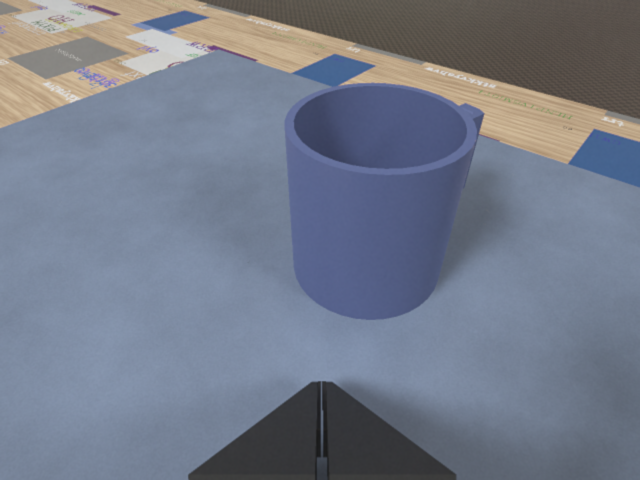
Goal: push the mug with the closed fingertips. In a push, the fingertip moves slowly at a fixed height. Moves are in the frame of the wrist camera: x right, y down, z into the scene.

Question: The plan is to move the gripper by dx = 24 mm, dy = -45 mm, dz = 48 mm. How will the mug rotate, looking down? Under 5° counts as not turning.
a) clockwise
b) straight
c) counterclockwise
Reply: b

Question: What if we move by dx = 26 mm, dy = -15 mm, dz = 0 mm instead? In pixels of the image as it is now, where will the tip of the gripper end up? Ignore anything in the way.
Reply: (396, 348)
